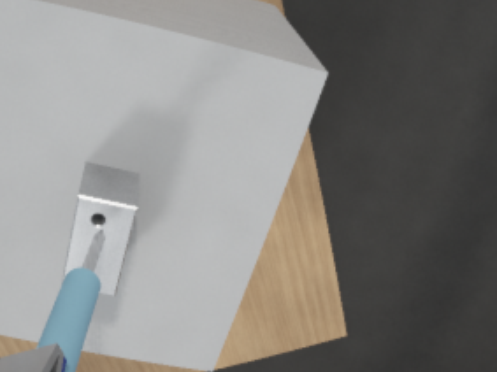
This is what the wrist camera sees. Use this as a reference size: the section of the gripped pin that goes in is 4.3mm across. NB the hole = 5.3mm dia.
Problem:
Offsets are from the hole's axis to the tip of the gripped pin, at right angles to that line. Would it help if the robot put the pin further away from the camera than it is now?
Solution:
No

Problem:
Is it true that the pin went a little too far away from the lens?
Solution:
Yes

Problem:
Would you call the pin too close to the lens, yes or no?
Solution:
No

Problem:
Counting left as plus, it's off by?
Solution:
-1.9 mm

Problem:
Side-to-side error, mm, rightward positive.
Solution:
1.9 mm

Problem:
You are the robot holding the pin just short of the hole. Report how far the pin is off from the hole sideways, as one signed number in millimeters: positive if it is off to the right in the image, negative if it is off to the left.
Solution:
+1.9 mm

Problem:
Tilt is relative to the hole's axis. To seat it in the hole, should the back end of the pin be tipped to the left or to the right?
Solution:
right

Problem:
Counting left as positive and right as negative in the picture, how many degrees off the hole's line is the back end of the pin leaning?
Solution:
6°

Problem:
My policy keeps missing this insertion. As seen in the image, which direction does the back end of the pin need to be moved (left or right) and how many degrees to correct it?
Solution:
Right, 6 degrees

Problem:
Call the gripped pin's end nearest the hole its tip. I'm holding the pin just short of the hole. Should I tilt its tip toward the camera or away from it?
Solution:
Toward the camera.

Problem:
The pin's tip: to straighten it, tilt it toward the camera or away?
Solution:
Toward, by 6°.
